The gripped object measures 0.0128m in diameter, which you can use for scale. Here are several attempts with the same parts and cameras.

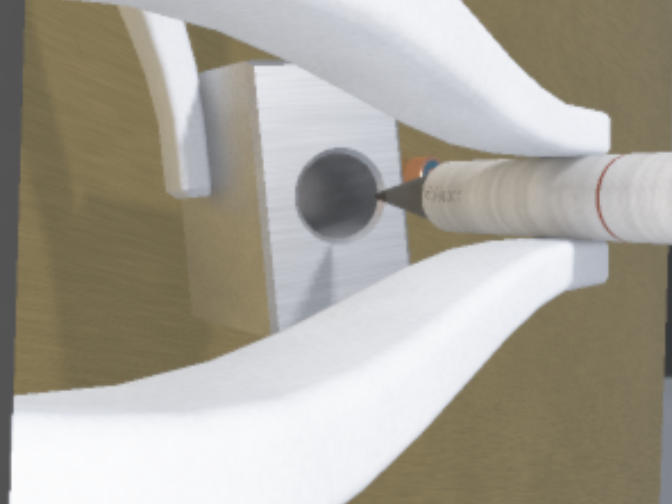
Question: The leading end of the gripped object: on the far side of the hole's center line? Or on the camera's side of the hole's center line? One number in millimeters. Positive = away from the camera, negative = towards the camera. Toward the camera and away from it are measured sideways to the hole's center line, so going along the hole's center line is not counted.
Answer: 0

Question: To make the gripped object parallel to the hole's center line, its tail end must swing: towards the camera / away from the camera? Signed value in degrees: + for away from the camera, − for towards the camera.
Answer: 0

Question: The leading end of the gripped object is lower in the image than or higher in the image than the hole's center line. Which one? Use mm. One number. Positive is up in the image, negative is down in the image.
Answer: 0

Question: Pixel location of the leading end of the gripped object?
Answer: (377, 196)

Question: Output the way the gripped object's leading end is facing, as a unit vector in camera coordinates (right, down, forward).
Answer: [-0.62, 0.03, 0.79]

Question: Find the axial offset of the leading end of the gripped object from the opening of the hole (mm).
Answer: 17 mm

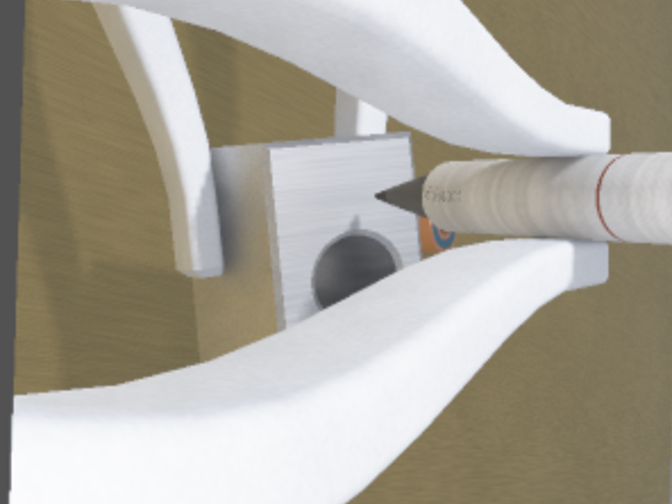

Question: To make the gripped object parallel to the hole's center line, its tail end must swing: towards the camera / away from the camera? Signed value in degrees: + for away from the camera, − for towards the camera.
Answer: 0

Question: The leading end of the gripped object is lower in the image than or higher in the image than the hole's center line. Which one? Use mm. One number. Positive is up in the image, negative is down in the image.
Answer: 17

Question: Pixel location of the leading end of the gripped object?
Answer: (377, 196)

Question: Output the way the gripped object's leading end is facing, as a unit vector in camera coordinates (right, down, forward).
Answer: [-0.62, 0.03, 0.79]

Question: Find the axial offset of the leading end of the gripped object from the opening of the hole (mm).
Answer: 8 mm

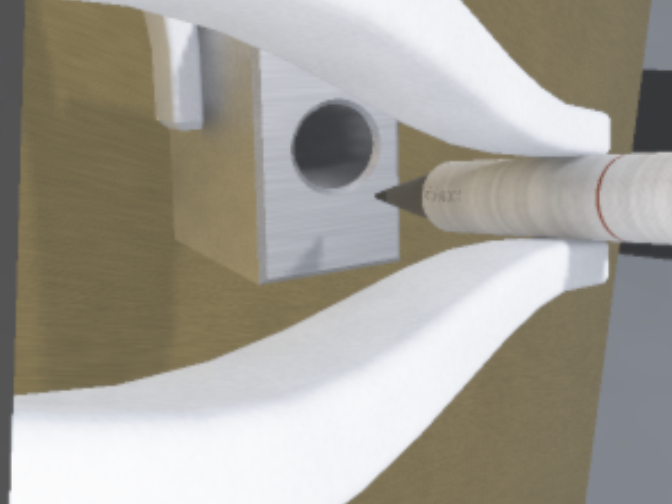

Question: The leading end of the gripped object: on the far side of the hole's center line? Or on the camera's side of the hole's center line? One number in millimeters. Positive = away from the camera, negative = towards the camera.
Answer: 2

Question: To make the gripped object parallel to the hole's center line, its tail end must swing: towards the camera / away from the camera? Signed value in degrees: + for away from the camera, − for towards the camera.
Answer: 5

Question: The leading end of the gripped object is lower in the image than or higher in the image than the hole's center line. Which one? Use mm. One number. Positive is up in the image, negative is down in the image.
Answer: -7

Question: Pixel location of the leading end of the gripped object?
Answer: (377, 196)

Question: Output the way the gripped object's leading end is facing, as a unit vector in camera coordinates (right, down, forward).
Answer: [-0.62, 0.03, 0.79]

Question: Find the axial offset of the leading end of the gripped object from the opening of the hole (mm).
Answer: 19 mm

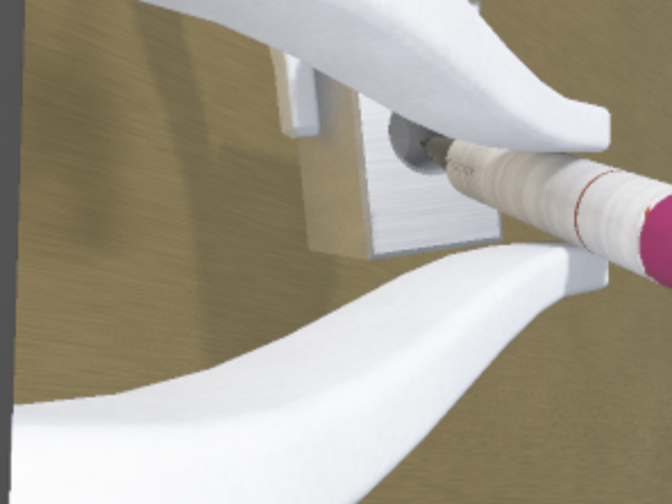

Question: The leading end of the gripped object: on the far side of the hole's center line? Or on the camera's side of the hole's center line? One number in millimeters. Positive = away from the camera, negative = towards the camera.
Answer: -11

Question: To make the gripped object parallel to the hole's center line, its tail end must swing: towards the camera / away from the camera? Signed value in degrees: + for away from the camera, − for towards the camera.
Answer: 2

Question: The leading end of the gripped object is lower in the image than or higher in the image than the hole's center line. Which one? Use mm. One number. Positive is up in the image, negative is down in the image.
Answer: -2

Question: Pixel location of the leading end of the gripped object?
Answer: (422, 142)

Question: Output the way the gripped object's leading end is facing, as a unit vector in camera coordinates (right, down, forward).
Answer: [-0.48, -0.13, 0.86]

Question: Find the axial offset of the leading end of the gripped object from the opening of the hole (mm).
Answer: 23 mm
